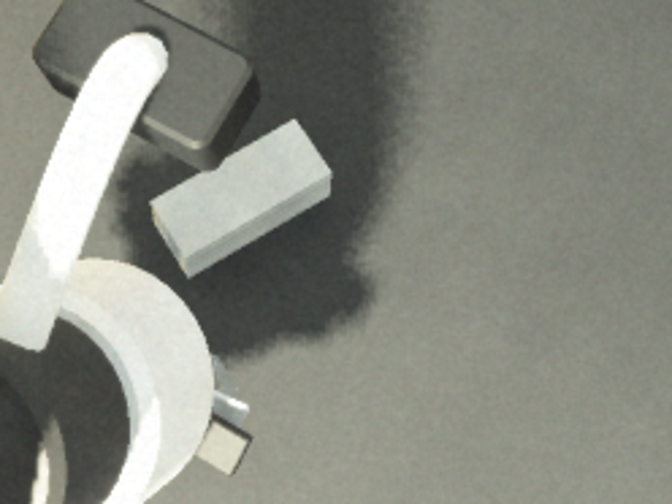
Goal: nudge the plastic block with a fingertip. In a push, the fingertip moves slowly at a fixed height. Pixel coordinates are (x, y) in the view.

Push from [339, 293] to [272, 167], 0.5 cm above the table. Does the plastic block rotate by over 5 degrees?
Yes
